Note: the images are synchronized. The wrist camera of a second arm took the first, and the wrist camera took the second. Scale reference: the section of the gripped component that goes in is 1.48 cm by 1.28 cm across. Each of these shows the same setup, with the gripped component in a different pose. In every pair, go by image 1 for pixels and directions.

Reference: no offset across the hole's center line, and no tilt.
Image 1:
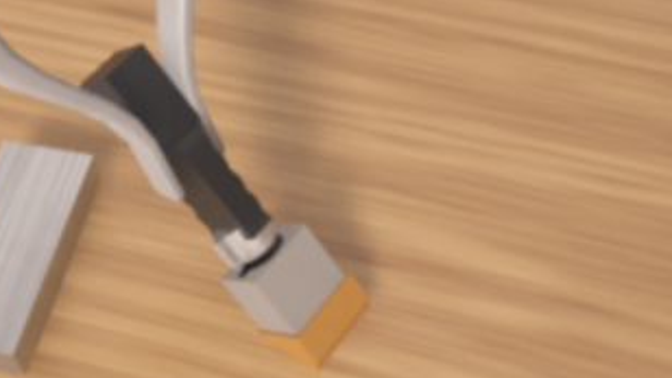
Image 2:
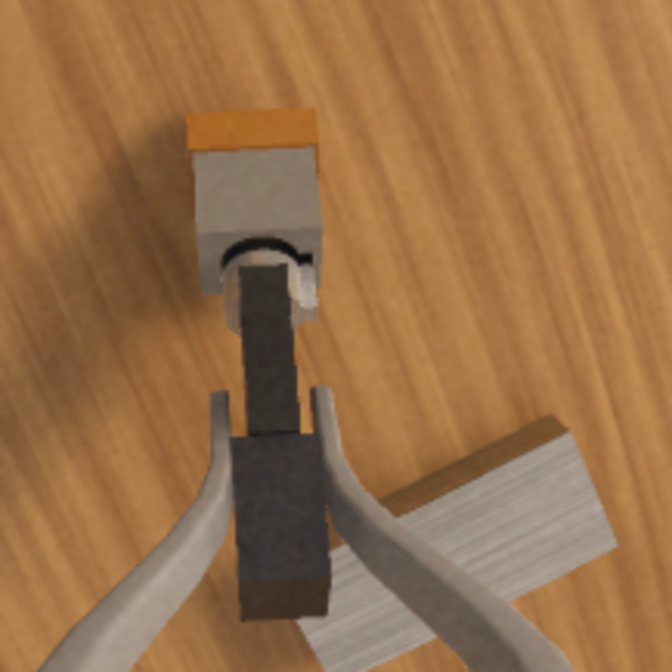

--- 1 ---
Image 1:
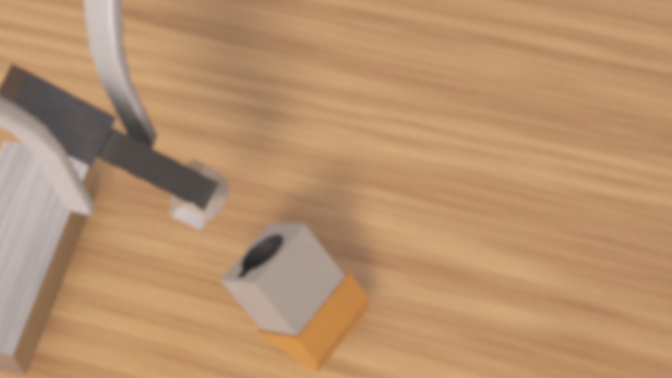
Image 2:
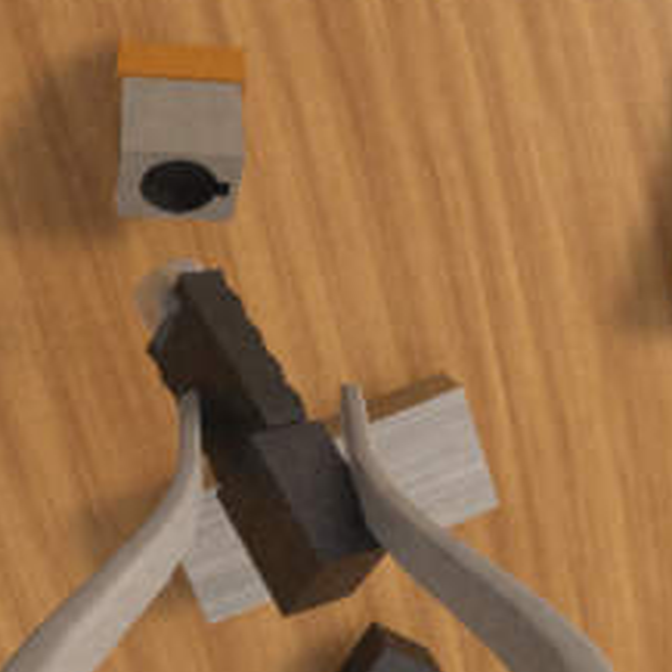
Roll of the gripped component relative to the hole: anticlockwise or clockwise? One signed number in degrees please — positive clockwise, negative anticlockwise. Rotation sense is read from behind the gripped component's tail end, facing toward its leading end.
+14

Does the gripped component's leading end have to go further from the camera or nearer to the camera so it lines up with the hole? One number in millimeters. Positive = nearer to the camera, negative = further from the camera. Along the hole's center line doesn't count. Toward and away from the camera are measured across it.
+5.4

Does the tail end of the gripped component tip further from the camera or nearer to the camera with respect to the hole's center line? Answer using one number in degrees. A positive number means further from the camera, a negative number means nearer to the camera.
-12

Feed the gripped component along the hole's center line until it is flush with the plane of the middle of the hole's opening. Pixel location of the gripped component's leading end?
(254, 247)
